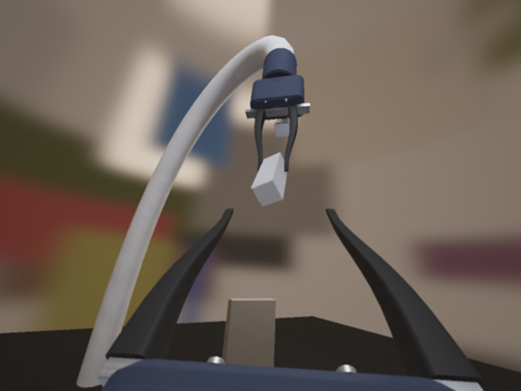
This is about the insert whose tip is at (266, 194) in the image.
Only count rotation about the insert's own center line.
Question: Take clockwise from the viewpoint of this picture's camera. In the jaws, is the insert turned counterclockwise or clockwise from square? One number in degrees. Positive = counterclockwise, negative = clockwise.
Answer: 22
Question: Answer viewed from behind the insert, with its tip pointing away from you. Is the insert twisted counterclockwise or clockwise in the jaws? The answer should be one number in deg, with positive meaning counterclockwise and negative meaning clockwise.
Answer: -22
